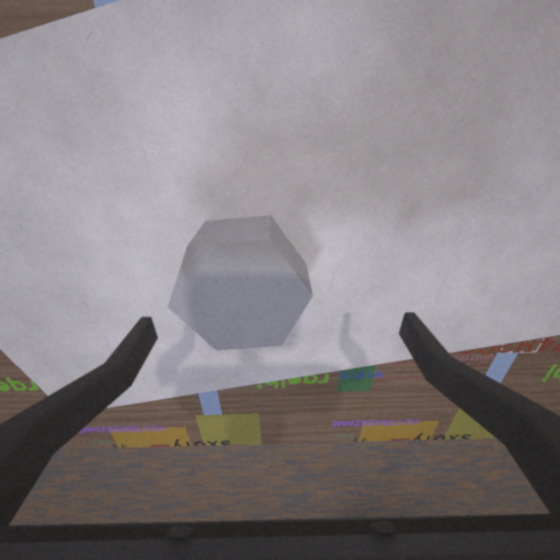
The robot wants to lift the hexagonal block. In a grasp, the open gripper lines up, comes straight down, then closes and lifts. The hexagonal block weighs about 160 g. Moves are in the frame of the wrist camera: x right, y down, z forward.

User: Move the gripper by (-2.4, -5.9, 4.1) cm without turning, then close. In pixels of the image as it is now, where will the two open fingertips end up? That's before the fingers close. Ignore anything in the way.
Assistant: (146, 213) and (327, 211)

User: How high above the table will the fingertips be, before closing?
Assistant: 0.9 cm

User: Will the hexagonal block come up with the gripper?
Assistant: No

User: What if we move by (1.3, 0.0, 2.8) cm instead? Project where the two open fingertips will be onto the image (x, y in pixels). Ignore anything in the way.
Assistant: (204, 318) and (401, 315)

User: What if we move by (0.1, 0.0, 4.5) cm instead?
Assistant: (192, 314) and (369, 311)
